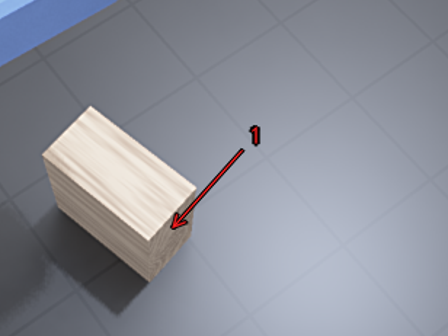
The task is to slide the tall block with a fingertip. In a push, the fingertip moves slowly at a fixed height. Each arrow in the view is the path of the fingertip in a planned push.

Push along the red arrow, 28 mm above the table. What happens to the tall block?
It slides, and turns clockwise by about 30° (seen from above).
